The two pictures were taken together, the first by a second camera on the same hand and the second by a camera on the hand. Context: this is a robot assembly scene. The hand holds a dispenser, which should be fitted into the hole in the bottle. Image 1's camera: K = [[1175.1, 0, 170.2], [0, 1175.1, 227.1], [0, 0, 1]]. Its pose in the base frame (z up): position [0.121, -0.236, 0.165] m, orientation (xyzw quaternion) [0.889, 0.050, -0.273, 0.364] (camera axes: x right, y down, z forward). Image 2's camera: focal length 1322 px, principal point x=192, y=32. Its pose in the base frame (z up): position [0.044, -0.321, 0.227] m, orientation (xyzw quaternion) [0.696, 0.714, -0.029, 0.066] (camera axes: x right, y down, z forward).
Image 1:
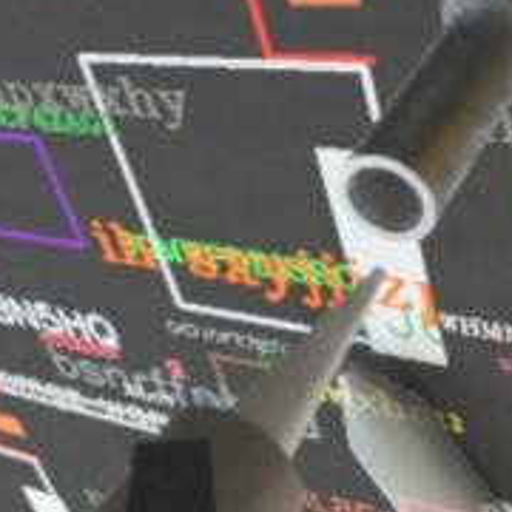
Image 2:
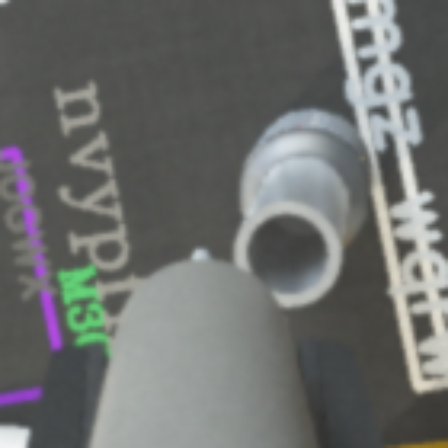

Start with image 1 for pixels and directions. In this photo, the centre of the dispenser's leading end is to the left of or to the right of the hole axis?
Right
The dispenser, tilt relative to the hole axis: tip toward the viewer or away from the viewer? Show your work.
Tip at x=380, y=271
30 mm back along its center line: x=263, y=427
If it were straight, that would be at x=263, y=450
The difference has a component of 17.4 px toward the viewer
At about 4.78 px/mm, that's 17.4 / 4.78 = 3.6 mm
Its rear end leans asin(3.6 / 30) = 7° that way, so its tip points away from the viewer
Final answer: Away
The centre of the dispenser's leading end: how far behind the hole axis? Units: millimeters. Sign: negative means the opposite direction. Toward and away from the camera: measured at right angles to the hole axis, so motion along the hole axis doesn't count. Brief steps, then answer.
Image 1: tip at x=380, y=271, hole at x=384, y=200
Image 2: tip at x=201, y=256, hole at x=287, y=254
Let g be the gap along the axis, d the offset away from image 1's camera, and s the offset to the right in image 1
s ≈ 4.3 mm
In image 1 it looks 7.5 mm out along the axis: 0.73 g + 0.68 d - 0.01 s = 7.5
In image 2 it looks -9.7 mm across the axis (right is positive): -0.99 d - 0.14 s = -9.7
Solving: g = 1.8 mm, d = 9.2 mm
Final answer: 9.2
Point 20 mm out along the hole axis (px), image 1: x=306, y=312
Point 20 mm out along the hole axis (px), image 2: x=275, y=295
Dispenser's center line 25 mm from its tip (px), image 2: x=202, y=312
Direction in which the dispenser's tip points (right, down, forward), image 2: [0.01, -0.06, 1.00]
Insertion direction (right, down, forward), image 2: [0.14, -0.05, 0.99]
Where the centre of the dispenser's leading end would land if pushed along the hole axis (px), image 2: x=203, y=253
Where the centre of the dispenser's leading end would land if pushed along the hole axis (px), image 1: x=386, y=262
